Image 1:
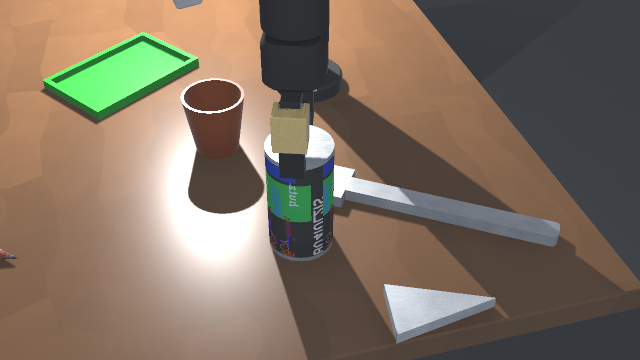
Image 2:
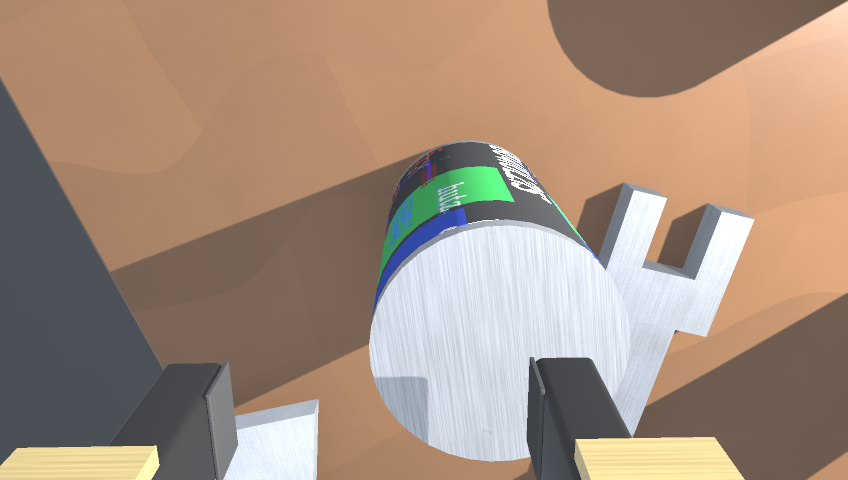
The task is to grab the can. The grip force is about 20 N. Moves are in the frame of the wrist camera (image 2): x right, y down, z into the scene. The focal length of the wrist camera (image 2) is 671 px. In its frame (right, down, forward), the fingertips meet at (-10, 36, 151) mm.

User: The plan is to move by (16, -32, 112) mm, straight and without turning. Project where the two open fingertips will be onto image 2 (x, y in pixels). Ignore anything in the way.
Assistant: (356, 252) and (525, 250)

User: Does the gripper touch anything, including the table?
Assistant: Yes

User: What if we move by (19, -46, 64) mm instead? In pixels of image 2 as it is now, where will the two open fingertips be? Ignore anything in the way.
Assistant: (348, 211) and (555, 207)

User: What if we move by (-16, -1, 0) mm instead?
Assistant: (163, 400) and (457, 396)
